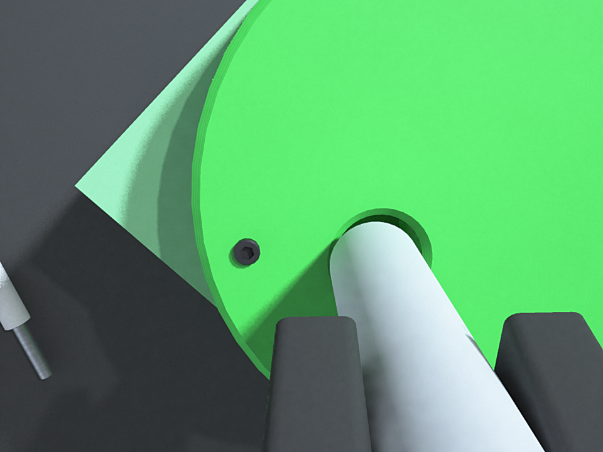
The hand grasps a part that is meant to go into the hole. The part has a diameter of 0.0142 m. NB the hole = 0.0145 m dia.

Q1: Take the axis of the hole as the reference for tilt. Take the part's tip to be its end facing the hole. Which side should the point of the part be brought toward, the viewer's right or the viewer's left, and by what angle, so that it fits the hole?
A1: The viewer's left, 4°
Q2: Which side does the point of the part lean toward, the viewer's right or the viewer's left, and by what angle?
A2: The viewer's right, 4°
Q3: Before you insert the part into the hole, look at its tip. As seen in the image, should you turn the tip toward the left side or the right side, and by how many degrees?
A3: The left side, 4 degrees
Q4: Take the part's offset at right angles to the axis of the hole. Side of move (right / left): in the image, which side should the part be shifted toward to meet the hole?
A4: Right
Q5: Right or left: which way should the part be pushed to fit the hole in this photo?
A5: It should be pushed to the right.
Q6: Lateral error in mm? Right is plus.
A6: -1.5 mm
